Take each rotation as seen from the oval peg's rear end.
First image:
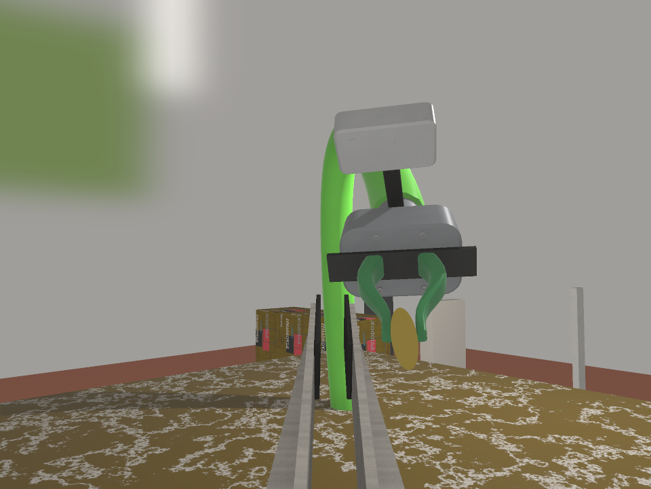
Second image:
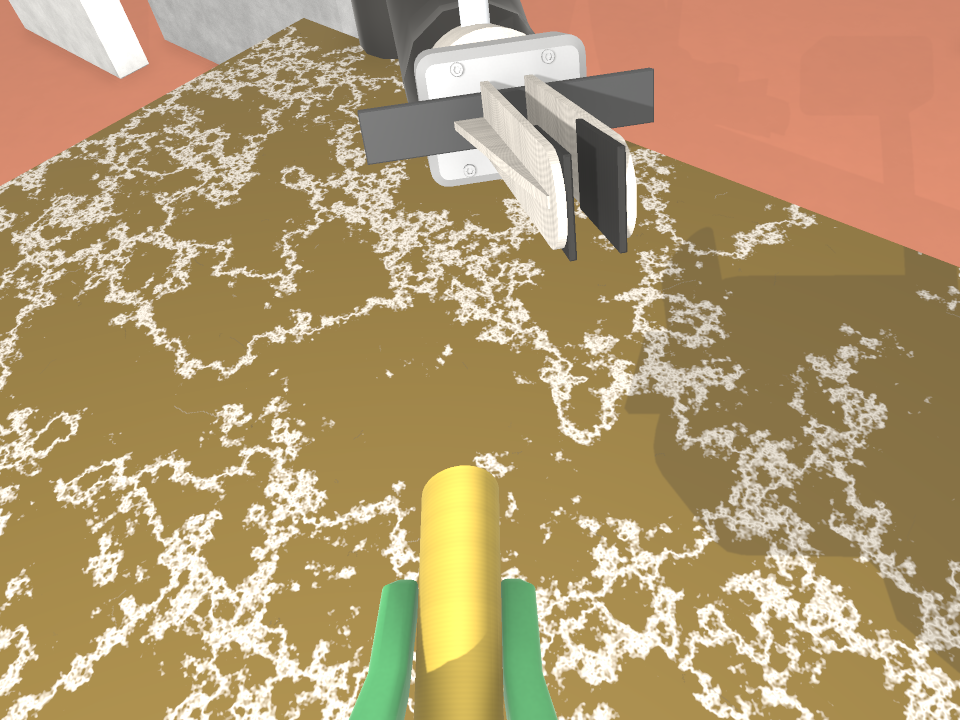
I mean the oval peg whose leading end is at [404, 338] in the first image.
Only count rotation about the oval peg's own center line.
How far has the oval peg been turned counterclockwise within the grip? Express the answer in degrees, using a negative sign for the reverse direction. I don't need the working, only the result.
-6.6
